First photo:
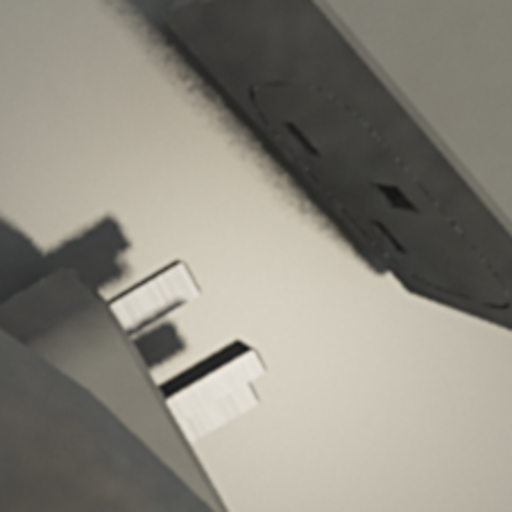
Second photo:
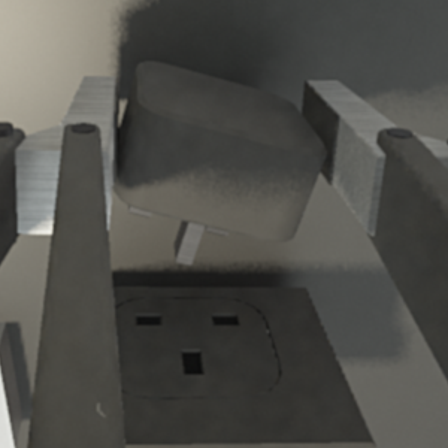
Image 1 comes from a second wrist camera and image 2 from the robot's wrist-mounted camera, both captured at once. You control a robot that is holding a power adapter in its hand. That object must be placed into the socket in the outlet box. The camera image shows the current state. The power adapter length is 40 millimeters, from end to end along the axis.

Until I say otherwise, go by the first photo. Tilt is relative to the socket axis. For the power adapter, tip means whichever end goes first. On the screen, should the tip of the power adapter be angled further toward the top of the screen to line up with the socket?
Yes

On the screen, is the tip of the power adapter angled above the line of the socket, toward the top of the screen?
No

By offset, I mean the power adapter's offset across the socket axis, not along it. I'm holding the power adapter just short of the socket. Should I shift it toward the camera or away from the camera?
I should shift it toward the camera.

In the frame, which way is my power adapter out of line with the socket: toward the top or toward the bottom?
bottom

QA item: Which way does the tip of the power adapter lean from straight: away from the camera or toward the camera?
The tip leans 6° away from the camera.

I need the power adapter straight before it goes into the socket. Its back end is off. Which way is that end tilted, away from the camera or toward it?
Toward the camera.

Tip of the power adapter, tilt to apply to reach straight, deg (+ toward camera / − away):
6°
